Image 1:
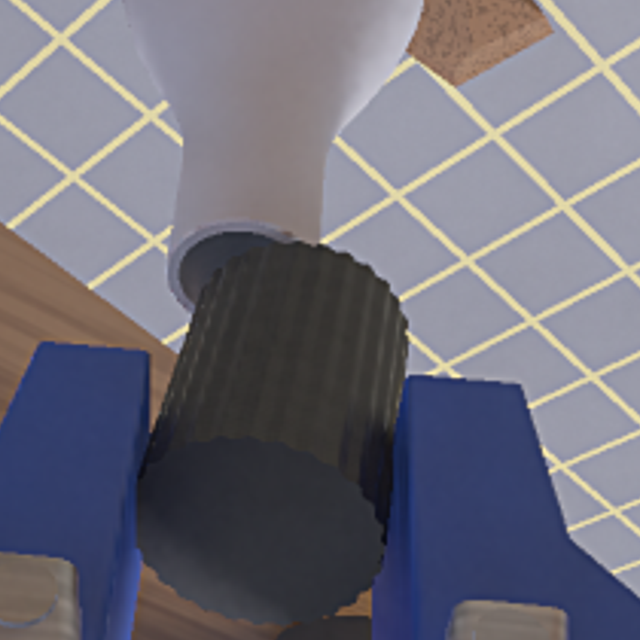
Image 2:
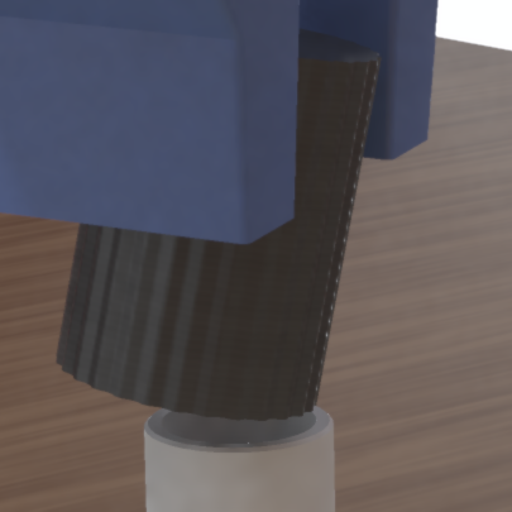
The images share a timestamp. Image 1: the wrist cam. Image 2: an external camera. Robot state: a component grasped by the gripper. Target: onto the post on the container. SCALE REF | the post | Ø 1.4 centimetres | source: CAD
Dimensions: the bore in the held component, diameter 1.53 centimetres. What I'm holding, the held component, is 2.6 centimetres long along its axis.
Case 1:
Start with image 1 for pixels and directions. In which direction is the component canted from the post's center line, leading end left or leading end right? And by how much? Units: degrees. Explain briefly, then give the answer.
Leading end at [300, 332]
20 mm back along its center line: [265, 484]
If it were straight, that would be at [290, 517]
The difference has a component of 27.5 px left
At about 13.0 px/mm, that's 27.5 / 13.0 = 2.1 mm
Its tail end leans asin(2.1 / 20) = 6° that way, so its leading end points right
=> 6° right
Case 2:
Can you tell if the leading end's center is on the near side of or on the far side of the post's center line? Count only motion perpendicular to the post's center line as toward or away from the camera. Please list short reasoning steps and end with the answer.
Image 1: leading end at [300, 332], post at [241, 278]
Image 2: leading end at [186, 379], post at [238, 420]
Let g be the gap along the axis, d the offset away from image 1's camera, and s the offset to the right in image 1
s ≈ 5.6 mm
In image 1 it looks 4.2 mm out along the axis: 0.69 g + 0.72 d - 0.02 s = 4.2
In image 2 it looks -3.7 mm across the axis (right is positive): -0.93 d - 0.38 s = -3.7
Solving: g = 4.5 mm, d = 1.7 mm
=> far side
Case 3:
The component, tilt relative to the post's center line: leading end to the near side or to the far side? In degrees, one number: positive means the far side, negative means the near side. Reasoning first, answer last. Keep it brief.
If it were straight, the component would be seen about 46° from end-on
It's seen about 37° from end-on
Its tail end leans 46 - 37 = 9° to the near side, so its leading end points to the far side
=> 9
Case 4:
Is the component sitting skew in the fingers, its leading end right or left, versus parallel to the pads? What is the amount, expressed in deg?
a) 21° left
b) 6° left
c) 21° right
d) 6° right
d
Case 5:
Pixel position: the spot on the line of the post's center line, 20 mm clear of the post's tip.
[223, 452]
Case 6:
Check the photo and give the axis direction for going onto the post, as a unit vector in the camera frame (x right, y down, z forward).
[0.11, -0.73, 0.67]
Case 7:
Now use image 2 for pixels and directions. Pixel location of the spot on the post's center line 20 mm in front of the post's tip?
[233, 154]
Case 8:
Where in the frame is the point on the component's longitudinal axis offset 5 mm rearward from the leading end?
[198, 312]
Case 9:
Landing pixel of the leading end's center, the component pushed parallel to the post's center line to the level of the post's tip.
[187, 439]
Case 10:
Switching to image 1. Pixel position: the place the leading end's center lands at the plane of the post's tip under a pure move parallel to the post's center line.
[302, 297]
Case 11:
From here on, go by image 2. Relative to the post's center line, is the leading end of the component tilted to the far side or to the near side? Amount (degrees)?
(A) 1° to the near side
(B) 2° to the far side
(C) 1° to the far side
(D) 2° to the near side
D
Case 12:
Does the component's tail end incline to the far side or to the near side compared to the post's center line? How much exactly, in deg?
2° to the far side
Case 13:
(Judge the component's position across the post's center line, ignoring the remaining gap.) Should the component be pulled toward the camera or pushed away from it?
pushed
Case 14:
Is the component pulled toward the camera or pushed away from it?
pulled
